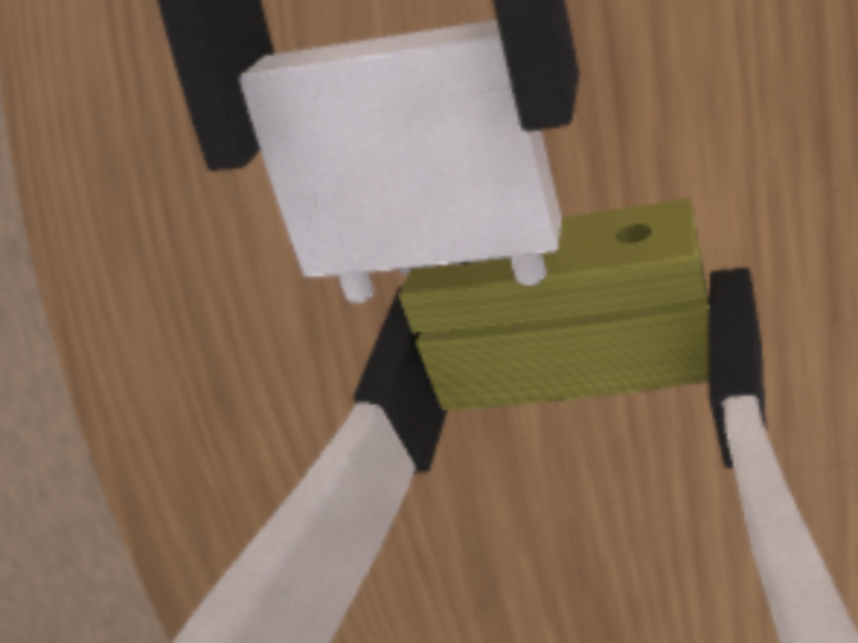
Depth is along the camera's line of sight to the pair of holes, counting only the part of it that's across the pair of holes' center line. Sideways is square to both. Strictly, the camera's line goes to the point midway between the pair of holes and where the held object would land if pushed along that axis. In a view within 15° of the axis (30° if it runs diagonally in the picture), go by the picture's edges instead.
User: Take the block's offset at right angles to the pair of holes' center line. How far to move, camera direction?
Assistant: 5.8 mm away from the camera.
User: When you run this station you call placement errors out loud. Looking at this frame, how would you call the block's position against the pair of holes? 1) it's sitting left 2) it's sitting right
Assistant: 1
